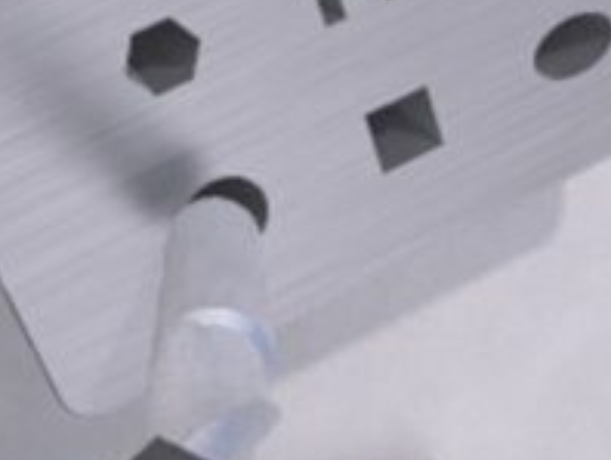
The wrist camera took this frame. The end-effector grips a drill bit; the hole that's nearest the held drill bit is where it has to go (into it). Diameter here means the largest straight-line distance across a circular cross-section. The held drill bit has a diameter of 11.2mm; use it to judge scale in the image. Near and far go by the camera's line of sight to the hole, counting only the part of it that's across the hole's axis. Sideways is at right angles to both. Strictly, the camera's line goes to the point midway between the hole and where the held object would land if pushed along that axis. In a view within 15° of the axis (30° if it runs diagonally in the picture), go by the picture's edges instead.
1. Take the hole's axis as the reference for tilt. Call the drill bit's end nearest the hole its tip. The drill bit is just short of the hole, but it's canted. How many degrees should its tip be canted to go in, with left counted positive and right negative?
+8.9°

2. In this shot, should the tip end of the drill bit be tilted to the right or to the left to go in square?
It should be tilted to the left.

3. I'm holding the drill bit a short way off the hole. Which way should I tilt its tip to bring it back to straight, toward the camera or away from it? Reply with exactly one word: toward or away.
toward

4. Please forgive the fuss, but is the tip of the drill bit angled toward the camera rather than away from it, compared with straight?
No

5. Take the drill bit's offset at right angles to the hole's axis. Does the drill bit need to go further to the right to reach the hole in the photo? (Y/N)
Y

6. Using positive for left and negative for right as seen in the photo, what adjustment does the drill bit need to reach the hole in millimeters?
-3.0 mm

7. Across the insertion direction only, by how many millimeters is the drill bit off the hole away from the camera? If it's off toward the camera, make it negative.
-3.3 mm

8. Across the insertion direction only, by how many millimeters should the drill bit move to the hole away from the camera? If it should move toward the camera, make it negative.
+3.3 mm

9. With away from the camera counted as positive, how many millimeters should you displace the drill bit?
3.3 mm
